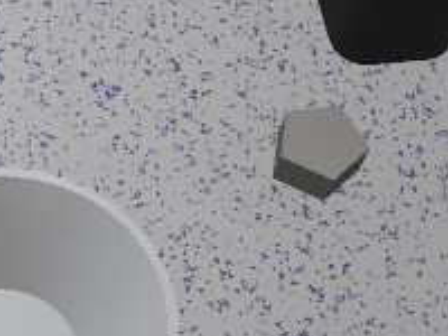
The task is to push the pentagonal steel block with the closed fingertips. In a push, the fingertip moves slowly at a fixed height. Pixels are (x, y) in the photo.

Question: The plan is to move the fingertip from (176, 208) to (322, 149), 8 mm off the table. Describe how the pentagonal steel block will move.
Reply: It slides along with almost no turn.
